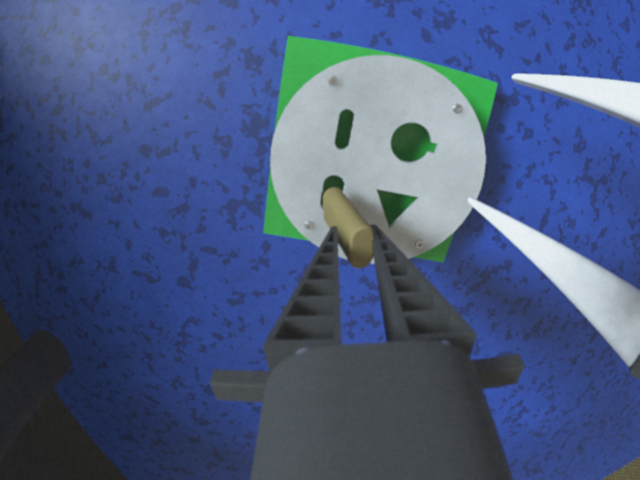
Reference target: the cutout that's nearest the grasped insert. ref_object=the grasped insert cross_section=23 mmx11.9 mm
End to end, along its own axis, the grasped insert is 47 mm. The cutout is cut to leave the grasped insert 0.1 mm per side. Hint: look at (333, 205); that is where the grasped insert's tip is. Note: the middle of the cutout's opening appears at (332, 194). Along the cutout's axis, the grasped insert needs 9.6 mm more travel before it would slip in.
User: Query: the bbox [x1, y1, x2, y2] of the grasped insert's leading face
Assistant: [324, 188, 341, 221]
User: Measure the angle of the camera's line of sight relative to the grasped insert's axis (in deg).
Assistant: 30°
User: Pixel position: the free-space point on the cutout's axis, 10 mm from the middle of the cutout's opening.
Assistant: (332, 200)
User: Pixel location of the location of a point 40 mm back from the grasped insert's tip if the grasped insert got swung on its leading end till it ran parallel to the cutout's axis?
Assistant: (331, 238)
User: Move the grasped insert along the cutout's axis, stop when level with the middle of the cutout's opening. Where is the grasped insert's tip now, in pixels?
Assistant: (333, 199)
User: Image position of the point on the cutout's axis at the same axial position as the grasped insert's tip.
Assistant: (332, 200)
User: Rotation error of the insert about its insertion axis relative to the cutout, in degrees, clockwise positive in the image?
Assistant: -12
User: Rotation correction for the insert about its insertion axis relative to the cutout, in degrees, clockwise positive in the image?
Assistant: +12
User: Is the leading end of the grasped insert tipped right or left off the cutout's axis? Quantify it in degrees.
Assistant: Left, 18°
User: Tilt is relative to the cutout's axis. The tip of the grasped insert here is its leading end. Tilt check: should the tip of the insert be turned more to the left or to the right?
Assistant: right
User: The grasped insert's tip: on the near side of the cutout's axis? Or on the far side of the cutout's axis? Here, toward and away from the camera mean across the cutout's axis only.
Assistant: Far side
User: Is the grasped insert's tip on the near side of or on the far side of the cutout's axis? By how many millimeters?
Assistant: Far side, 3.1 mm
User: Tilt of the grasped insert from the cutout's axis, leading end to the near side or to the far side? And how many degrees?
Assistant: Near side, 3°
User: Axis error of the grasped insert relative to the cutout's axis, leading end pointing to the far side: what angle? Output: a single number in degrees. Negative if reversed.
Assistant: -3
